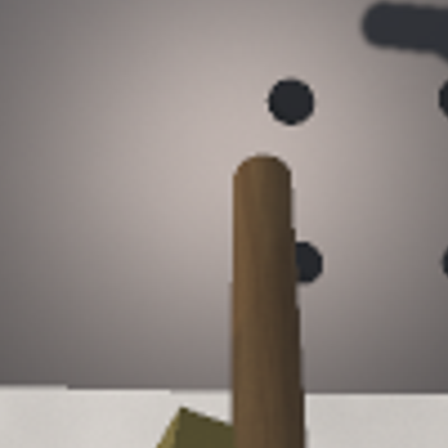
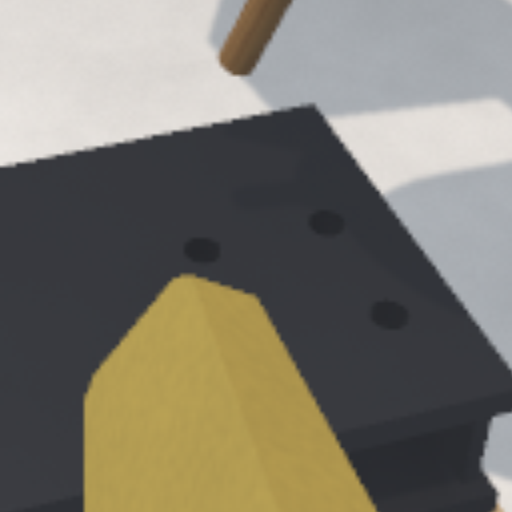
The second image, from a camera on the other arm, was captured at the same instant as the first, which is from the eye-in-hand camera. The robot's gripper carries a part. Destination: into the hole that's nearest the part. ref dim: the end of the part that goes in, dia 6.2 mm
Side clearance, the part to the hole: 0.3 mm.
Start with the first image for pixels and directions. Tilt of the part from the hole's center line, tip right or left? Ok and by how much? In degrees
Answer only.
10° left
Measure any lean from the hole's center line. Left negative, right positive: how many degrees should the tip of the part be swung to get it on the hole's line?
10°
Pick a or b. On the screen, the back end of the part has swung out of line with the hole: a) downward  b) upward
a
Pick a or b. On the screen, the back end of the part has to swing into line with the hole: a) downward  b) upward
b
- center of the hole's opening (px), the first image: [291, 102]
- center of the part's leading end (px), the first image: [262, 179]
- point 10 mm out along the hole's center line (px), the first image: [279, 116]
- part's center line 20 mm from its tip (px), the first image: [264, 291]
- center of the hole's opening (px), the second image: [202, 250]
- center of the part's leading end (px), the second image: [236, 61]
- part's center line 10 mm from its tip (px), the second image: [257, 23]
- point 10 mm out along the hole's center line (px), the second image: [205, 208]
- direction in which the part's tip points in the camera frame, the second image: [-0.19, 0.64, 0.75]
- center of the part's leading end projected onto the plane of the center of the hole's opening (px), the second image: [220, 246]
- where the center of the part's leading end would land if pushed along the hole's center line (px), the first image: [315, 102]
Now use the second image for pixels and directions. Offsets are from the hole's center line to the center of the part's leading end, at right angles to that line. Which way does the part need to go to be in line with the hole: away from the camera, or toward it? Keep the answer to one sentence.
It needs to go toward the camera.
